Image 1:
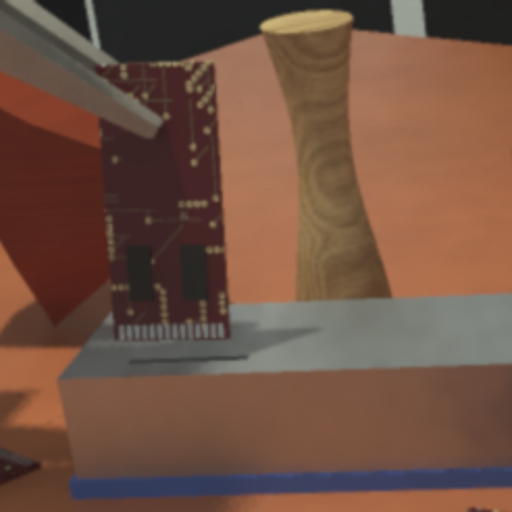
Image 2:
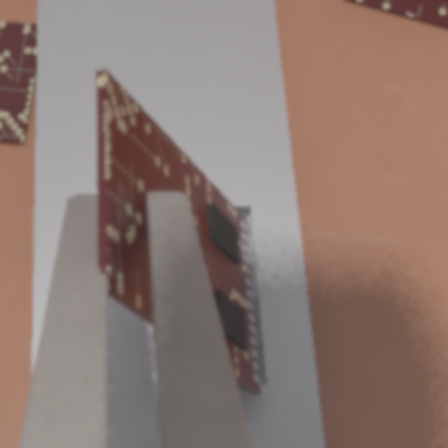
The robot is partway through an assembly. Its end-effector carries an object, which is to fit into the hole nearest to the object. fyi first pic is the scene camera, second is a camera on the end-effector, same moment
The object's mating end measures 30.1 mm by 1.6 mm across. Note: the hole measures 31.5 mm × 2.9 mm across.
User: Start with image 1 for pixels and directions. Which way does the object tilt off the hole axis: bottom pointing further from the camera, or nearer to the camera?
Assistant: Nearer
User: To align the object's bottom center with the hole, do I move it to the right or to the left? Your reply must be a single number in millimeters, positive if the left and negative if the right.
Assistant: -3.1
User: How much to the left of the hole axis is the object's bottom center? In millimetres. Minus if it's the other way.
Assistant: +3.1
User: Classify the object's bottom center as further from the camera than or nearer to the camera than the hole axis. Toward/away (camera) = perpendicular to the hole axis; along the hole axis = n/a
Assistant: Further
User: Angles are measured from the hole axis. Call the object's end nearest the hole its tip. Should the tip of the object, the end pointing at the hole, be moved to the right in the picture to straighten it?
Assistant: Yes
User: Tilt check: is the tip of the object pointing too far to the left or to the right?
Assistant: left
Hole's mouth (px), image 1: (188, 359)
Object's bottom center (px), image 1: (172, 340)
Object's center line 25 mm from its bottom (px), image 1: (166, 240)
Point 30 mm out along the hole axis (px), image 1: (169, 247)
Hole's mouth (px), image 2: (250, 291)
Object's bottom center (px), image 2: (249, 303)
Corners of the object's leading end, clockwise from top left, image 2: (238, 220), (246, 218), (261, 394), (252, 395)
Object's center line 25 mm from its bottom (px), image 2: (204, 263)
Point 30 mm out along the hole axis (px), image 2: (248, 242)
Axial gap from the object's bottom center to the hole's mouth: 5.4 mm
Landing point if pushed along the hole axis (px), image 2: (249, 311)
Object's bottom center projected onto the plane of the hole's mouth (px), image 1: (176, 359)
